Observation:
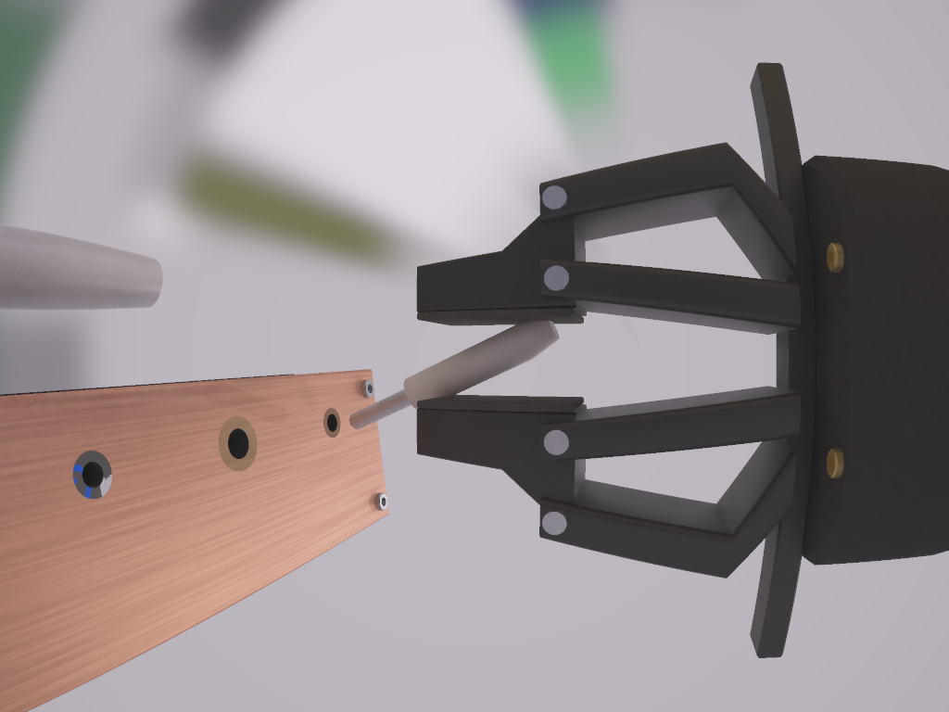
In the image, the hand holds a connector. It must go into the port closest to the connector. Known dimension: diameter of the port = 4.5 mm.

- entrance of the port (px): (332, 422)
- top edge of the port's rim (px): (331, 413)
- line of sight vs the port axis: 55°
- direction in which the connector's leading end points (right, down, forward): [-0.86, 0.41, 0.30]
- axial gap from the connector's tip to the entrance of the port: 7.7 mm
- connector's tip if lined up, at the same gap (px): (357, 421)
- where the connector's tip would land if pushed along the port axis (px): (327, 424)
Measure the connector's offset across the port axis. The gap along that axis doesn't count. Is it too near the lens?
Yes
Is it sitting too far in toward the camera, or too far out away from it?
Too far in toward the camera
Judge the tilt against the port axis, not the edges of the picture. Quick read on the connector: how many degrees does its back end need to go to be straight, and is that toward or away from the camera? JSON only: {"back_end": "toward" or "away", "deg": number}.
{"back_end": "away", "deg": 3}
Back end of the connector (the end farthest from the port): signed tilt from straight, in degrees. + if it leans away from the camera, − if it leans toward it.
-3°
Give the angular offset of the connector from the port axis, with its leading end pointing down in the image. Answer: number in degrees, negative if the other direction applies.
18
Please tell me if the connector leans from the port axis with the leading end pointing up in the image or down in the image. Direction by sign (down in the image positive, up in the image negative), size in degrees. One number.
18
